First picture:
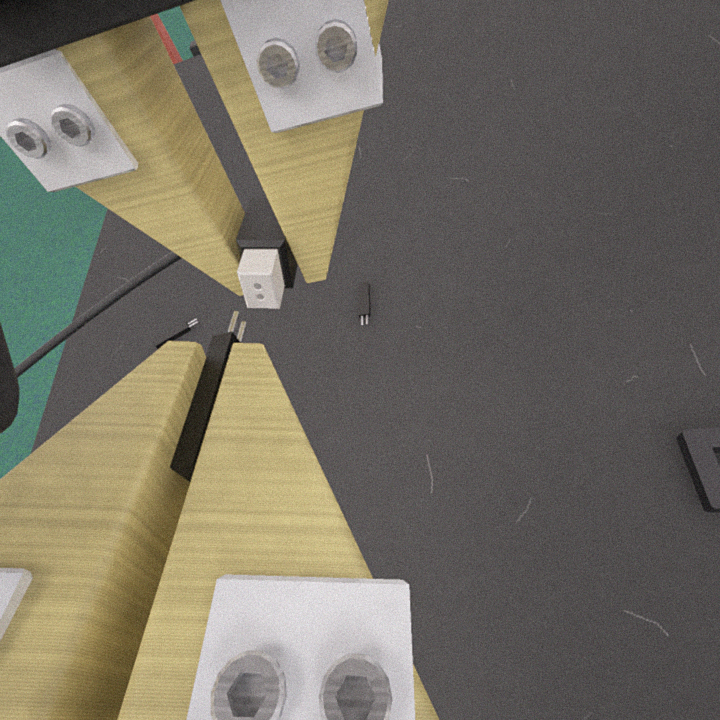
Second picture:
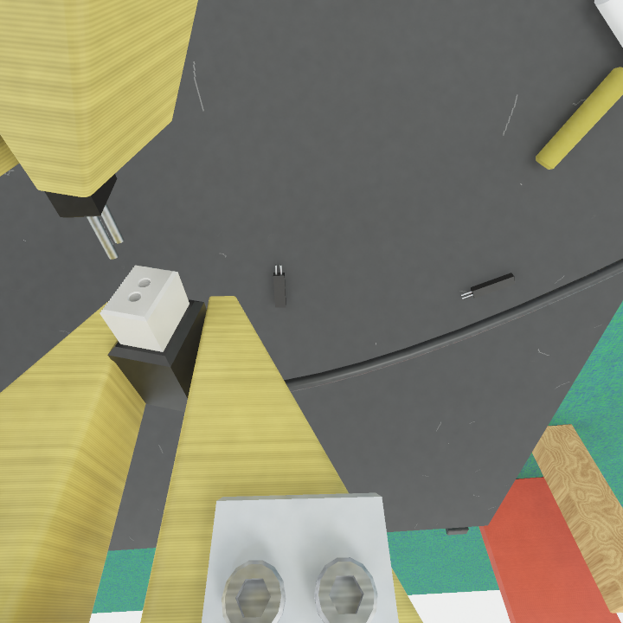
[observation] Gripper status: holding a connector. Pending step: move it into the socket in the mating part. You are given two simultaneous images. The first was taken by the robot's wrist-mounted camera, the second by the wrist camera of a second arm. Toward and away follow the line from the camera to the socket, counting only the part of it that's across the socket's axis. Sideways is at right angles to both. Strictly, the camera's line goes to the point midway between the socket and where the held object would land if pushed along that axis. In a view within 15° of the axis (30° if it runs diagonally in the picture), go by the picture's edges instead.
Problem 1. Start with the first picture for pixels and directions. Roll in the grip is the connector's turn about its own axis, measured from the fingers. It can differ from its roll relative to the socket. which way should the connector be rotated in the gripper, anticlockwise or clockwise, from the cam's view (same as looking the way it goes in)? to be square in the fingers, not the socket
clockwise
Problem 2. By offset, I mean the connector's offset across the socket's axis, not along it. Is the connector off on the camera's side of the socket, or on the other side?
the camera's side
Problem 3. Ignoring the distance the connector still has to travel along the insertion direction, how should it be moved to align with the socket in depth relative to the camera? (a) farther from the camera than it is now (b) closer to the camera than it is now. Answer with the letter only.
a
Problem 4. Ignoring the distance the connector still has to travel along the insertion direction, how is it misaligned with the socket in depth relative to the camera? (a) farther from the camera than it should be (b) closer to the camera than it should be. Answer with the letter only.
b
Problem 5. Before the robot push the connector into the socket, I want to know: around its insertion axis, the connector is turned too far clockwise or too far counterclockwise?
Too far counterclockwise
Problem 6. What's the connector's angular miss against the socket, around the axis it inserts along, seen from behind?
17 degrees counterclockwise
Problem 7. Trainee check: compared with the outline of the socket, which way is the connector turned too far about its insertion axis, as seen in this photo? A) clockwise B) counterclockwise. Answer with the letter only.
B
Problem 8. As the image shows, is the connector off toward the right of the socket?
No
